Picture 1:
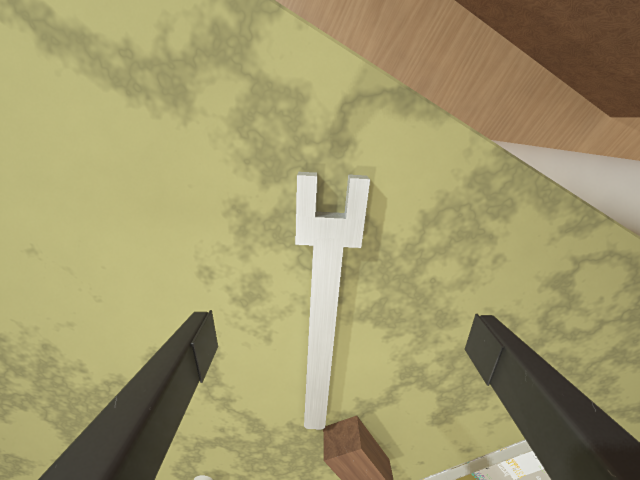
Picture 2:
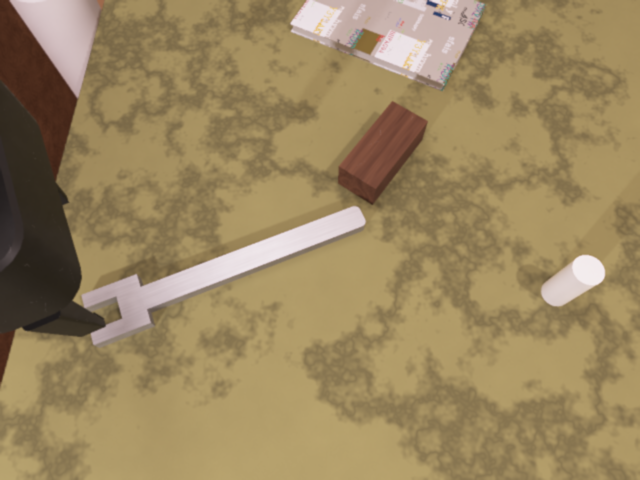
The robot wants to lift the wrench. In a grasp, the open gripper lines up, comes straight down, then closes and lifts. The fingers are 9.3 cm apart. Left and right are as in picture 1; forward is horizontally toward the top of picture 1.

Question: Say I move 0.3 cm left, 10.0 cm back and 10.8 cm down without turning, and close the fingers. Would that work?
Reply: Yes.
